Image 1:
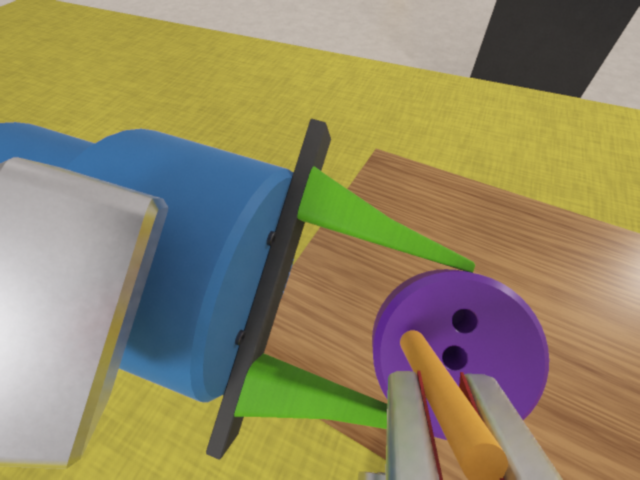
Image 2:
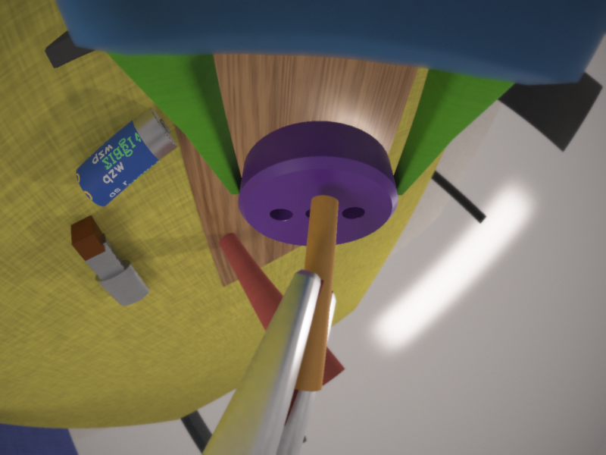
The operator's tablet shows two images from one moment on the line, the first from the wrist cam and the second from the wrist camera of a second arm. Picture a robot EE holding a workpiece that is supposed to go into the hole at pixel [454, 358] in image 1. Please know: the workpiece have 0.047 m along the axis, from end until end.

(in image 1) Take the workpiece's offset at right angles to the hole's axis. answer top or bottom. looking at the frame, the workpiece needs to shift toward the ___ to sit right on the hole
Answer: bottom
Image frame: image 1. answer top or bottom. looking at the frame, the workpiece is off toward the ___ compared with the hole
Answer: top
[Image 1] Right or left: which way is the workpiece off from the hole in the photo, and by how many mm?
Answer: Left, 13.1 mm
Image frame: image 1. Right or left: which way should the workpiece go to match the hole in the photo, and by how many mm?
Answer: Right, 13.1 mm
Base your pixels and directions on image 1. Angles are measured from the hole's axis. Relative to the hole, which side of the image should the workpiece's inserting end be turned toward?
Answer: Right
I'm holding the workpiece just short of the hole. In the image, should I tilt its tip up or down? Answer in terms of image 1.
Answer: Down
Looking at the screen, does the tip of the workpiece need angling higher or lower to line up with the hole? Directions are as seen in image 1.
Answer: Lower
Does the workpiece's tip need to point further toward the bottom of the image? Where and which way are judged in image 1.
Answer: Yes
